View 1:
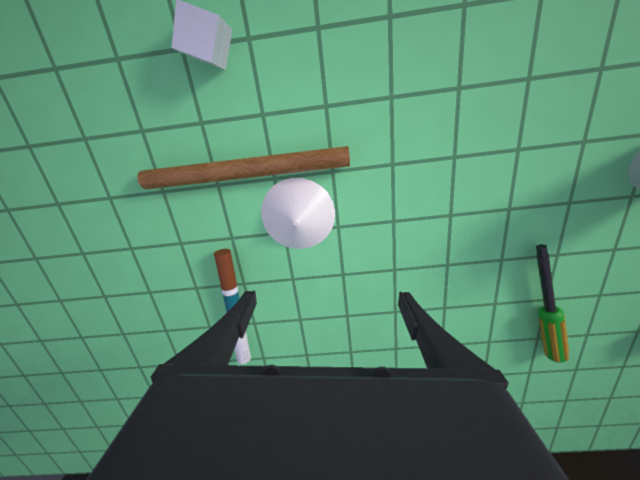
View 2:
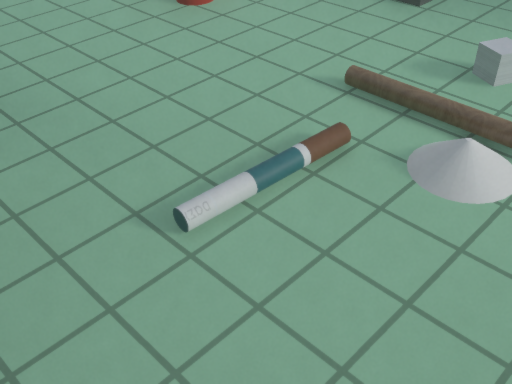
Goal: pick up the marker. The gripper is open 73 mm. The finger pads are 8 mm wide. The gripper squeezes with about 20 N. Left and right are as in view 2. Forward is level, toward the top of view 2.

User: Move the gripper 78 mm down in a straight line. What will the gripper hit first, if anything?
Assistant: Nothing
